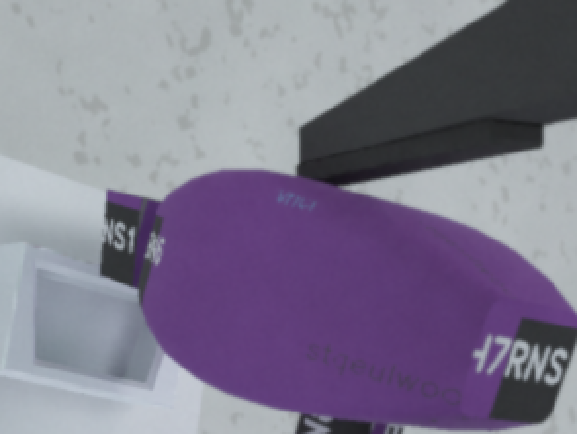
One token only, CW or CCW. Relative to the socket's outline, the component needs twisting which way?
CW
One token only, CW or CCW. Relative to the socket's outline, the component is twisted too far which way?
CCW
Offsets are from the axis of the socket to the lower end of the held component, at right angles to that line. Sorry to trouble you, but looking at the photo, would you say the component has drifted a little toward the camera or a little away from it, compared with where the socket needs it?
away
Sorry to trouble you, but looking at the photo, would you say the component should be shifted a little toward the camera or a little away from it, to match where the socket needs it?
toward
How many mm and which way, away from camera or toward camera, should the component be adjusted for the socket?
9.6 mm toward the camera.
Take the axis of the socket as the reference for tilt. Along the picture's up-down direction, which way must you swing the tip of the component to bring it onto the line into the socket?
Downward
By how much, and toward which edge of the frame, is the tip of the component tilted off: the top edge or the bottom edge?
15° toward the top edge
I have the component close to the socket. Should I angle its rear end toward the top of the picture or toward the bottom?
Top
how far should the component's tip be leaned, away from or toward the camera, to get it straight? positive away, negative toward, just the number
-4°
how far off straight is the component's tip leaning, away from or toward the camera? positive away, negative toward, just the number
+4°
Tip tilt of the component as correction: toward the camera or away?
As correction, the tip should be tilted 4° toward the camera.
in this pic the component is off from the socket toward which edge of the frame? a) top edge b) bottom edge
a
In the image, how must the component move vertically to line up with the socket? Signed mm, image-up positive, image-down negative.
-12.7 mm
